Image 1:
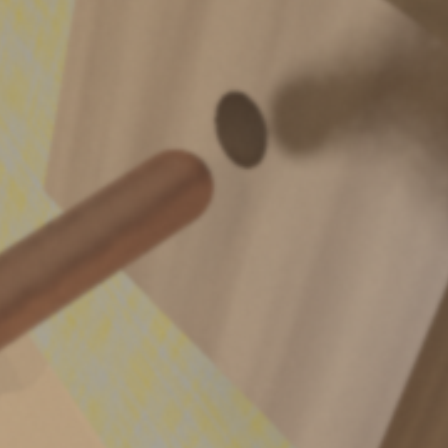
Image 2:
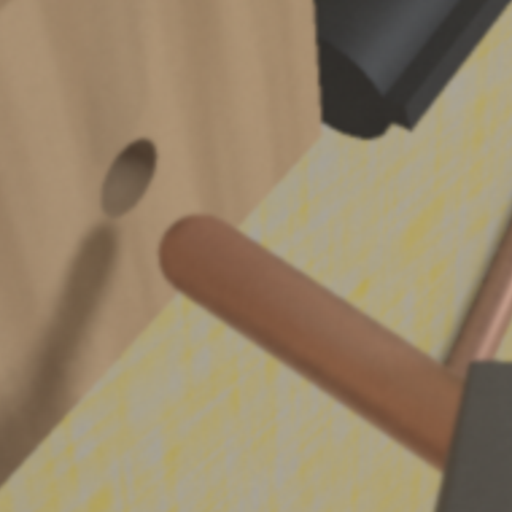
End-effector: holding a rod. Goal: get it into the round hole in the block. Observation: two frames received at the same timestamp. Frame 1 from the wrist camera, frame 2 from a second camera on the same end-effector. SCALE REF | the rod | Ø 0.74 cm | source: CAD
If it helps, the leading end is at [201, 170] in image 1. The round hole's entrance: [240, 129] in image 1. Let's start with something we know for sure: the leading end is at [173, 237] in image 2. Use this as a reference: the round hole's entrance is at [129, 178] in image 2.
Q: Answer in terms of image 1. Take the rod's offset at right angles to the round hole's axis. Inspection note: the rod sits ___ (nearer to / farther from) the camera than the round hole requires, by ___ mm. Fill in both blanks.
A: Nearer to, 2 mm
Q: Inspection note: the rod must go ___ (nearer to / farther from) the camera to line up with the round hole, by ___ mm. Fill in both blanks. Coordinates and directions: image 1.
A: Farther from, 2 mm
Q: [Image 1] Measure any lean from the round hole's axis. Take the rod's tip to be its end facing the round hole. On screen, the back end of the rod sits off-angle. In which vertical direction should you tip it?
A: Up
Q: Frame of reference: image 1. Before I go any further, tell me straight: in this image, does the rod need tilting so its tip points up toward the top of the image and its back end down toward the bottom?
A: No
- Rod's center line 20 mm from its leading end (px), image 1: [46, 271]
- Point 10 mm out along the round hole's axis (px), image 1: [159, 155]
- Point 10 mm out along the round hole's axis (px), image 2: [220, 227]
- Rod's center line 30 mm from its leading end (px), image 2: [425, 406]
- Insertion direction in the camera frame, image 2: [-0.86, -0.47, 0.20]
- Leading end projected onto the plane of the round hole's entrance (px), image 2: [105, 199]
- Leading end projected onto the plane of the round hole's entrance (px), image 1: [261, 151]
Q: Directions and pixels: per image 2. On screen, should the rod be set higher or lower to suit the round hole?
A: higher
